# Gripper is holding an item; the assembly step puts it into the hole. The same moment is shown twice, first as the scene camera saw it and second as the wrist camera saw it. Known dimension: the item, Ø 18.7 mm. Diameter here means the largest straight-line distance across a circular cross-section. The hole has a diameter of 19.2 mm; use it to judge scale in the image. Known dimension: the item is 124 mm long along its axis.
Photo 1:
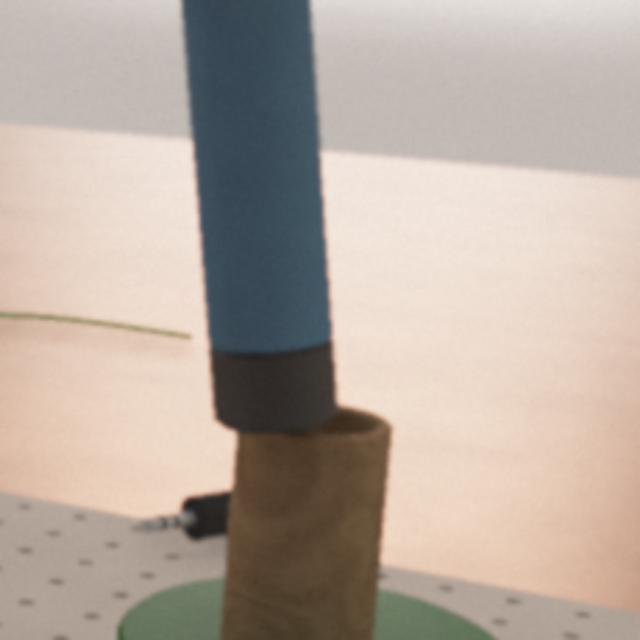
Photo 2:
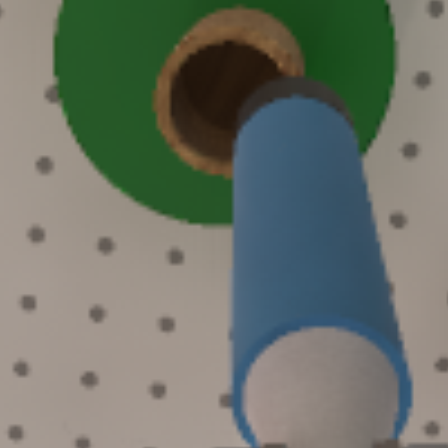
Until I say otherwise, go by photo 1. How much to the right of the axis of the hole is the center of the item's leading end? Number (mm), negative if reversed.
-6
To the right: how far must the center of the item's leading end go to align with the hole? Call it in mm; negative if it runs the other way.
+6
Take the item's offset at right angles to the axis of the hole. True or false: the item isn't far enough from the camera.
True
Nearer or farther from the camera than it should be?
nearer
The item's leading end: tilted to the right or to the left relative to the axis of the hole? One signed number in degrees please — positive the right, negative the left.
+8.6
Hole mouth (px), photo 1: (315, 417)
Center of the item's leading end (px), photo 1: (276, 419)
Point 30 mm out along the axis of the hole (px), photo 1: (331, 224)
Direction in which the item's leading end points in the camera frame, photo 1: [0.08, 0.99, 0.15]
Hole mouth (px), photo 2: (229, 102)
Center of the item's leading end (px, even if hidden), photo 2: (294, 131)
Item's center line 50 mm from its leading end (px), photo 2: (306, 253)
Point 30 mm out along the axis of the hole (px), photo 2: (219, 133)
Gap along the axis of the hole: 1 mm
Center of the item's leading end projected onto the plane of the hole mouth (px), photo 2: (294, 130)
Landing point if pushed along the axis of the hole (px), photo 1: (275, 429)
